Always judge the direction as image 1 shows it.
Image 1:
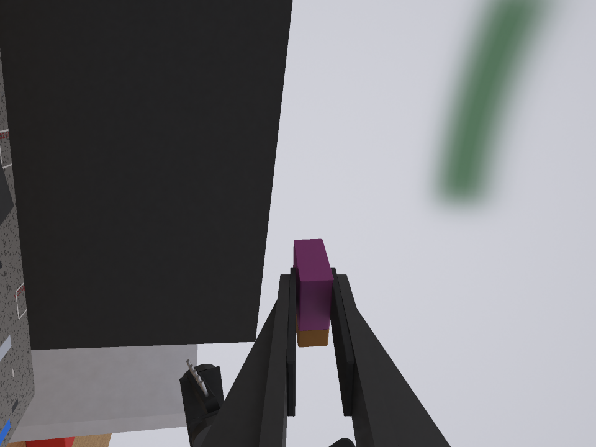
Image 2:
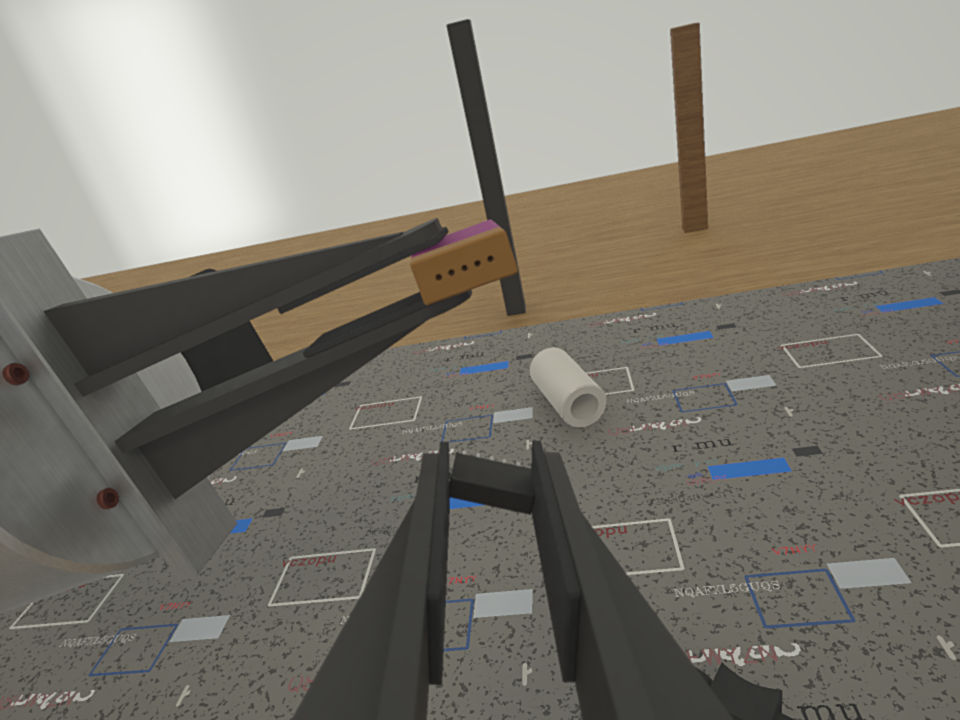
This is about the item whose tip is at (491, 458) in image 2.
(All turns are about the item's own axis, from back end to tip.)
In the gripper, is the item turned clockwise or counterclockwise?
counterclockwise
